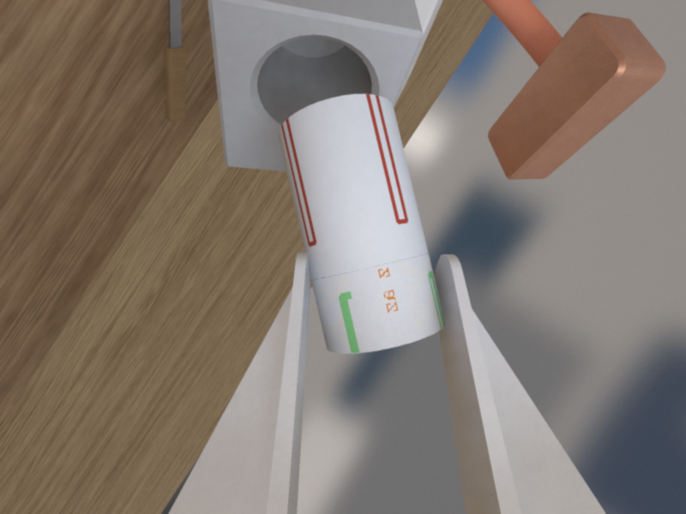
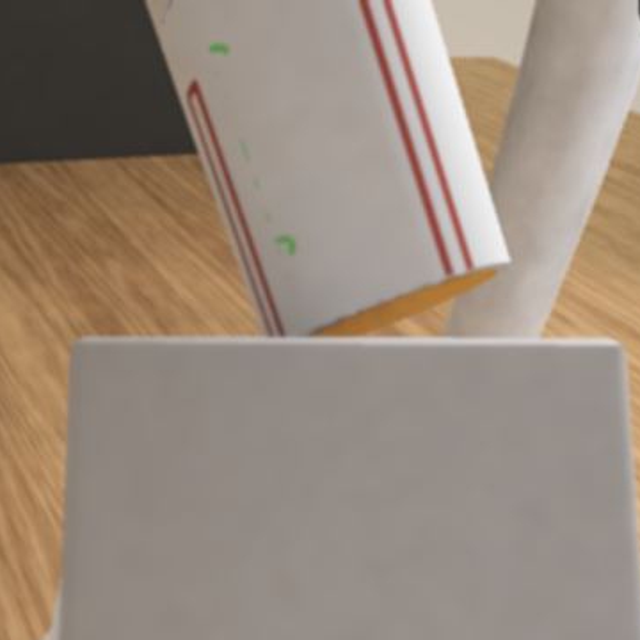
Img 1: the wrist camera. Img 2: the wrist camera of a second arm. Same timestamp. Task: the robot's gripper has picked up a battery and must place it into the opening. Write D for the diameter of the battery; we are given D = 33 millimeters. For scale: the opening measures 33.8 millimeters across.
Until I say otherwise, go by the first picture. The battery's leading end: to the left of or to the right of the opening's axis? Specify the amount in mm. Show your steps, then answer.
Tip at (335, 123), opening at (315, 97)
Gap along the axis ≈ 10.9 mm
Pushed straight in, it lands at (333, 96)
Its miss has a component of 18.2 px to the right
Scale that way ≈ 3.39 px/mm
Offset = 18.2 / 3.39 = 5.4 mm
Answer: Right, 5.4 mm
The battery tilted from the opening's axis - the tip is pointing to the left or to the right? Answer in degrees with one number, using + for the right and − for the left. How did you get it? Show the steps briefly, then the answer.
Tip at (335, 123)
50 mm back along its center line: (376, 296)
If it were straight, that would be at (347, 290)
The difference has a component of 33.8 px to the right
At about 3.98 px/mm, that's 33.8 / 3.98 = 8.5 mm
Its rear end leans asin(8.5 / 50) = 10° that way, so its tip points to the left
Answer: -10
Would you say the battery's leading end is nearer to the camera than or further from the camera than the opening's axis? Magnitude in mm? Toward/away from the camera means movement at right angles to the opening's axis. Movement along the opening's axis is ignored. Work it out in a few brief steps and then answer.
The first picture: tip at (335, 123), opening at (315, 97)
The second picture: tip at (387, 316), opening at (372, 406)
Let g be the gap along the axis, d the offset away from the first picture's camera, and s the offset to the right in the first picture
s ≈ 5.4 mm
In the first picture it looks 6.8 mm out along the axis: 0.65 g + 0.76 d - 0.03 s = 6.8
In the second picture it looks 11.9 mm out along the axis: 0.95 g + 0.11 d + 0.28 s = 11.9
Solving: g = 11.0 mm, d = -0.2 mm
Answer: Nearer, 0.2 mm
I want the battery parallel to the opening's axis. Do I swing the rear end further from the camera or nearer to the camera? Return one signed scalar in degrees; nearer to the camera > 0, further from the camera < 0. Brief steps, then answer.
If it were straight, the battery would be seen about 44° from end-on
It's seen about 68° from end-on
Its rear end leans 68 - 44 = 24° further from the camera, so its tip points nearer to the camera
Answer: +24
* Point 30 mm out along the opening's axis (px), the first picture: (319, 179)
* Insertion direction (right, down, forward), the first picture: [-0.06, -0.90, 0.43]
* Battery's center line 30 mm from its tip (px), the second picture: (312, 90)
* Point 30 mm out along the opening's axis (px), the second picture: (368, 206)
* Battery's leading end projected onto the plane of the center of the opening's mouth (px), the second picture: (389, 394)
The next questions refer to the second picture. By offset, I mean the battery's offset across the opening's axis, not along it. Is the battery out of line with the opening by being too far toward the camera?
Yes
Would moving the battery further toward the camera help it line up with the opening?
No
